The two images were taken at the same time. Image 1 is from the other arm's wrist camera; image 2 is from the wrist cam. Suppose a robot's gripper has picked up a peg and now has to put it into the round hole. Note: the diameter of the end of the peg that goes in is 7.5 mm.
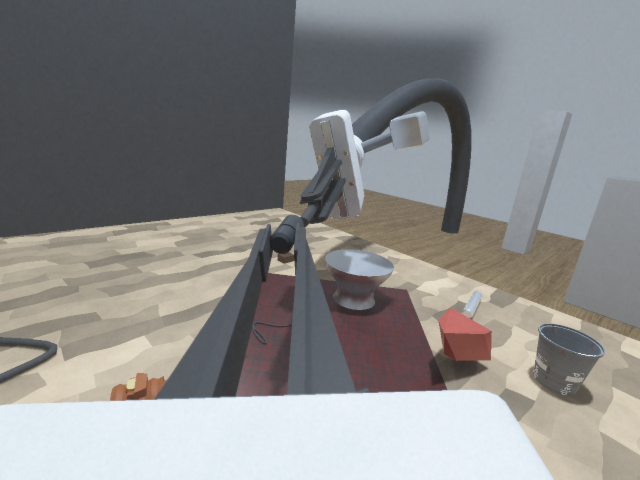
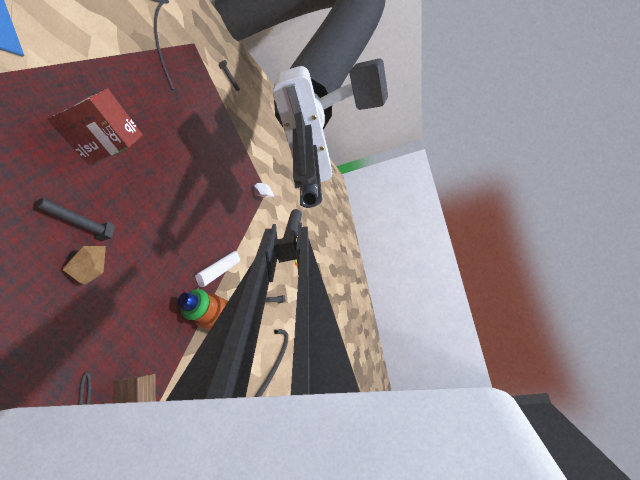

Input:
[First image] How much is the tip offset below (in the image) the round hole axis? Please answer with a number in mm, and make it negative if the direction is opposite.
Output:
8.0

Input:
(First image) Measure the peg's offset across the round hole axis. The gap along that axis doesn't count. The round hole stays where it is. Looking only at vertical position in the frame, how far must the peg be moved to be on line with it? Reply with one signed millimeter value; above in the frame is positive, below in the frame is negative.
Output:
+8.0 mm

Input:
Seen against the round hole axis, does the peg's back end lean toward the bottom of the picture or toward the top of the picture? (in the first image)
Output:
down
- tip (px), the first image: (303, 222)
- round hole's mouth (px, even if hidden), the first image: (293, 224)
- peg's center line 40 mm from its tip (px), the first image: (314, 205)
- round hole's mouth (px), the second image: (309, 199)
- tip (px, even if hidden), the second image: (296, 214)
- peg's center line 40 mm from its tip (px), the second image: (288, 243)
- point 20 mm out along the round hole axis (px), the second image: (308, 209)
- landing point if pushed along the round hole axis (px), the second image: (298, 201)
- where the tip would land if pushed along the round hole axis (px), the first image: (294, 236)
